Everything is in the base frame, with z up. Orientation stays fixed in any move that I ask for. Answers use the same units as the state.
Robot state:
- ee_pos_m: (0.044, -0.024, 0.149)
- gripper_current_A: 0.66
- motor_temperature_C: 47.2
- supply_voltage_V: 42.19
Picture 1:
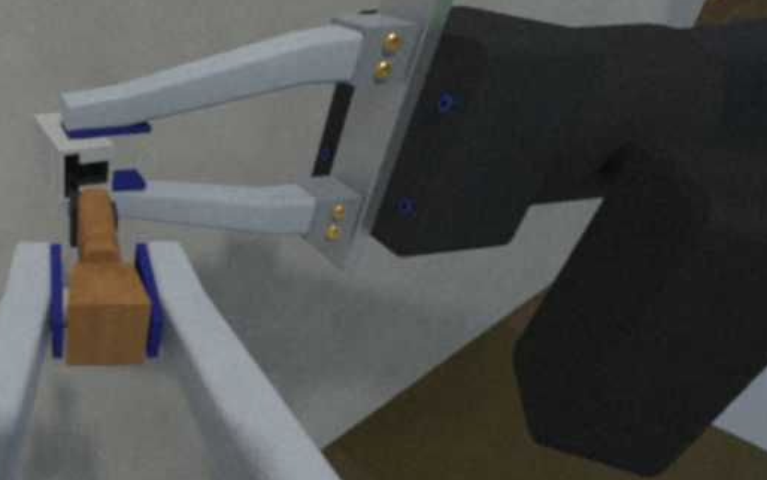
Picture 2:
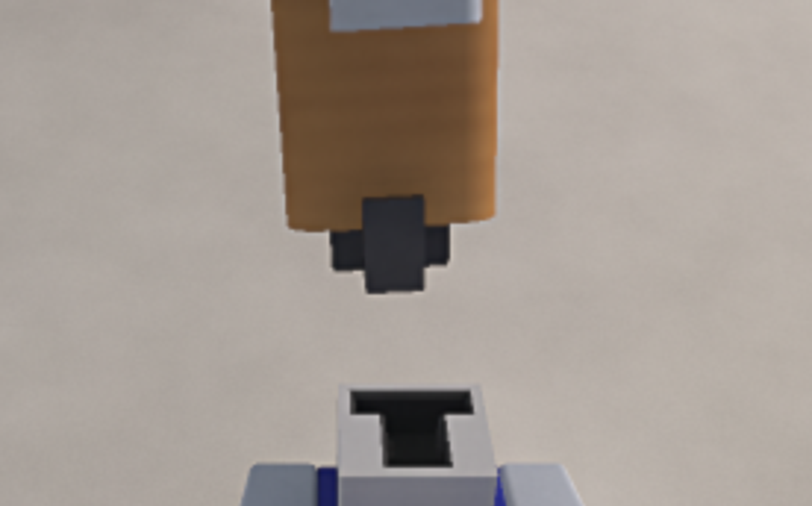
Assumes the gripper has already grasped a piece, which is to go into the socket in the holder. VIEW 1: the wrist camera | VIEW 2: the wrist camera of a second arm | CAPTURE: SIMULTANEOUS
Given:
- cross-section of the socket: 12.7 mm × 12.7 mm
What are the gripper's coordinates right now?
(0.044, -0.024, 0.149)

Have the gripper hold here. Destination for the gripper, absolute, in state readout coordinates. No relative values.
(0.044, -0.024, 0.149)
